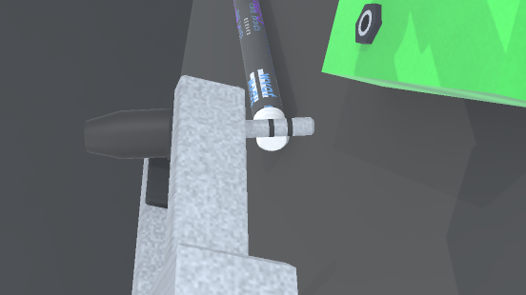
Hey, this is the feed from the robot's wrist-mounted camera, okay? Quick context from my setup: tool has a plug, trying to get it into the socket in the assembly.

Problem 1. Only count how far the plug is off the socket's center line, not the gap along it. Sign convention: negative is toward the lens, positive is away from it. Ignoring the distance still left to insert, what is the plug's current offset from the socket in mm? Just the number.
-13.5
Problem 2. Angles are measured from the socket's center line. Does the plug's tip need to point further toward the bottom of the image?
Yes
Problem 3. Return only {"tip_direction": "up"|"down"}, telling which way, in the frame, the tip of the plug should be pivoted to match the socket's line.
{"tip_direction": "down"}
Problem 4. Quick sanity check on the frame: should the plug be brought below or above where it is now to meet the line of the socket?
Above
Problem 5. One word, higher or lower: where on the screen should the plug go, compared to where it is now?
higher
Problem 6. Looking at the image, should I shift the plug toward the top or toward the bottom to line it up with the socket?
Shift it toward the top of the image.
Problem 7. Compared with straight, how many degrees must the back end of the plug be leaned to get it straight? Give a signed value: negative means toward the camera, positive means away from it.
-10°
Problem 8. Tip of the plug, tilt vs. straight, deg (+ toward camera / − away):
10°
